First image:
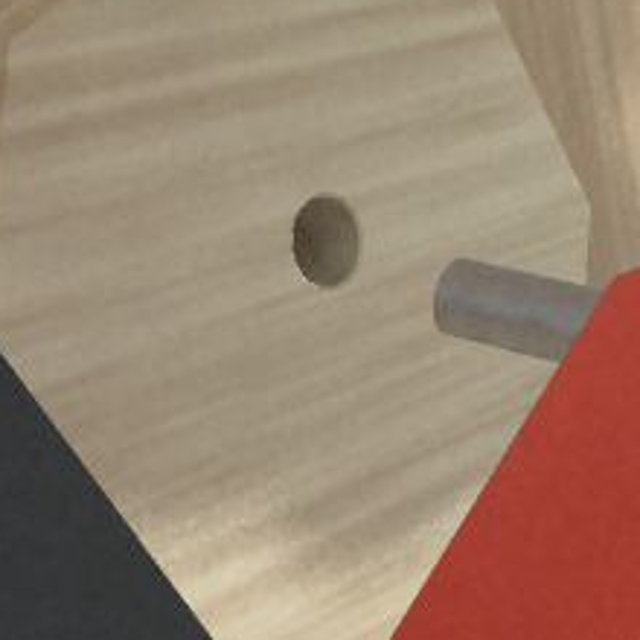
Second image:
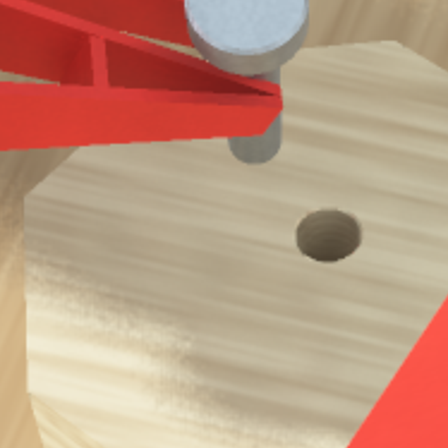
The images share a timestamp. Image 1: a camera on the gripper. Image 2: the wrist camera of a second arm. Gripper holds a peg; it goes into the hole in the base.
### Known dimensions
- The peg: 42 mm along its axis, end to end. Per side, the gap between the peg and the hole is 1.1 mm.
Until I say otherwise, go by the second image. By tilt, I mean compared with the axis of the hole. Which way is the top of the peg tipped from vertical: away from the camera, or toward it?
toward
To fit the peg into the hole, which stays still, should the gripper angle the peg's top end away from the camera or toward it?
Angle the top end 17 degrees away from the camera.
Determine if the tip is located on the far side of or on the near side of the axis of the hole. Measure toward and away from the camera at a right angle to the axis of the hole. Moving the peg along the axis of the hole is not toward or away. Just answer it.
near side
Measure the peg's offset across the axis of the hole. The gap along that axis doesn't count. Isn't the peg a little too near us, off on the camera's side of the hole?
Yes
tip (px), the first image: (455, 296)
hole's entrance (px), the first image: (328, 241)
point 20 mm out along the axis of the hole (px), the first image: (475, 231)
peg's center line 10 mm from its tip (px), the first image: (551, 319)
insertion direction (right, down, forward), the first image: [-0.74, -0.01, 0.68]
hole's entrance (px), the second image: (327, 233)
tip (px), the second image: (254, 139)
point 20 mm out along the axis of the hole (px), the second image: (323, 144)
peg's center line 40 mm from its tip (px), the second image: (247, 3)
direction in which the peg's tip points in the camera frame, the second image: [-0.03, 0.29, 0.96]
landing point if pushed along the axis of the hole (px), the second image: (264, 245)
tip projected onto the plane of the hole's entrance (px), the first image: (280, 302)
